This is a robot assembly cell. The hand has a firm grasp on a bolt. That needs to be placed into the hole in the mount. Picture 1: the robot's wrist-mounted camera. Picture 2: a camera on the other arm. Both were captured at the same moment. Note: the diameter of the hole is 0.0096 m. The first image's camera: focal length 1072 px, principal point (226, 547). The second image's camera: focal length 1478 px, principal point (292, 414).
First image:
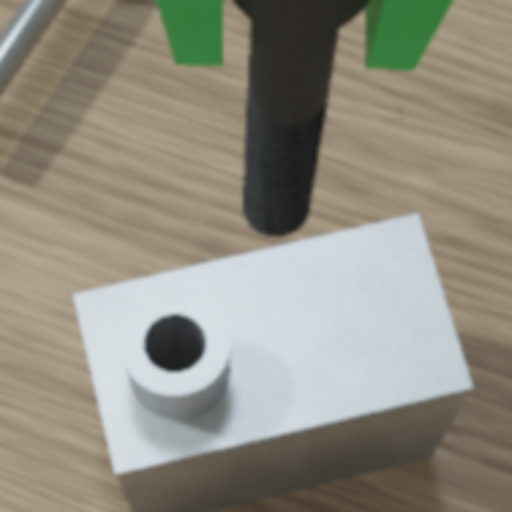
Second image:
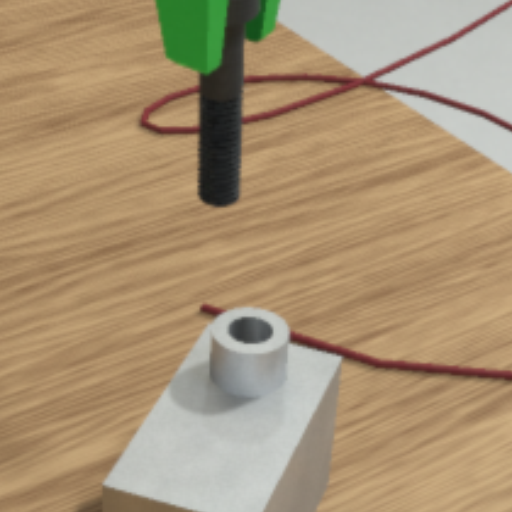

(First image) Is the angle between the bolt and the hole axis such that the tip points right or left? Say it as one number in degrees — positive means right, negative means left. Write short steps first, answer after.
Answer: Tip at (276, 207)
30 mm back along its center line: (294, 28)
If it were straight, that would be at (286, 25)
The difference has a component of 8.1 px right
At about 11.58 px/mm, that's 8.1 / 11.58 = 0.7 mm
Its rear end leans asin(0.7 / 30) = 1° that way, so its tip points left
=> -1
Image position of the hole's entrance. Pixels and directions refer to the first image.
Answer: (174, 343)
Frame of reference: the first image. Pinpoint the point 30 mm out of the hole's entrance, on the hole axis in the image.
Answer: (159, 244)
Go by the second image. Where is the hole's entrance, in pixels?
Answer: (250, 330)
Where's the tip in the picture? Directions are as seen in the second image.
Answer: (219, 196)
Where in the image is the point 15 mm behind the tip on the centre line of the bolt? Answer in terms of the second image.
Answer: (220, 124)
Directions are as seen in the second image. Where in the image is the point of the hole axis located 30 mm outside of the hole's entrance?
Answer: (258, 206)
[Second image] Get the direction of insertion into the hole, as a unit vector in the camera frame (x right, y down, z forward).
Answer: [-0.07, 0.77, 0.63]
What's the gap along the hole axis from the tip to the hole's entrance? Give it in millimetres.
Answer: 38.6 mm
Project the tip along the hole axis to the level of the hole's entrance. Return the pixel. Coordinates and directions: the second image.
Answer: (211, 362)
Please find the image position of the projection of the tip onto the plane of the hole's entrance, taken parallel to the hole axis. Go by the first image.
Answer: (268, 343)
